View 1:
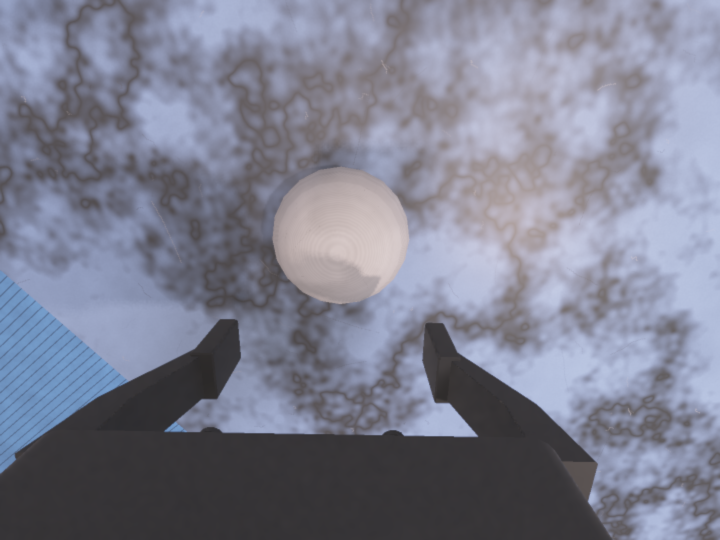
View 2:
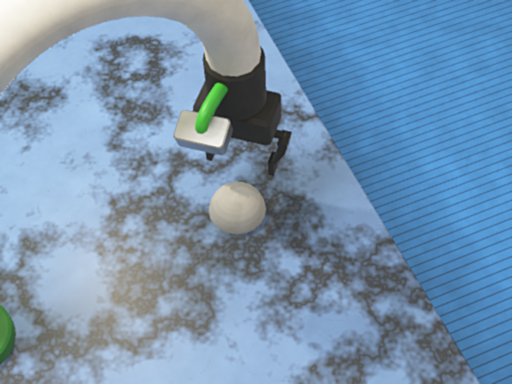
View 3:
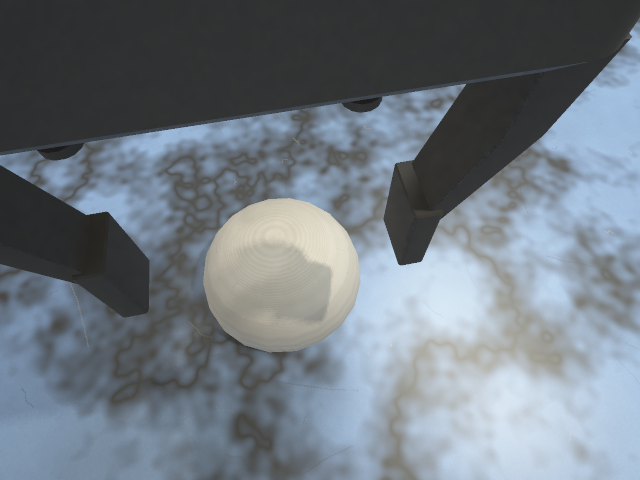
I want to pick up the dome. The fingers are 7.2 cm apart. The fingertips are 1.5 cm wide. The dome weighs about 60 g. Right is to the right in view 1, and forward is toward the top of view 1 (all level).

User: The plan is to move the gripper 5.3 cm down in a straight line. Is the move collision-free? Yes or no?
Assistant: Yes
